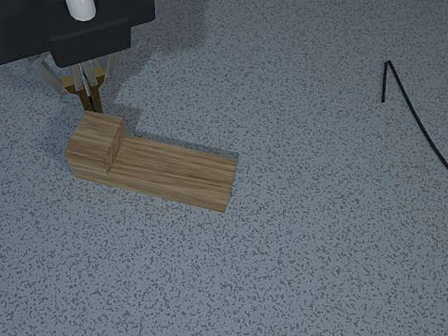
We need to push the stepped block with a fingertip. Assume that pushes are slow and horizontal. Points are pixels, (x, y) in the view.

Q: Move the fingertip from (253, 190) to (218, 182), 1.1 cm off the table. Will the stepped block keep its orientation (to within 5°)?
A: Yes
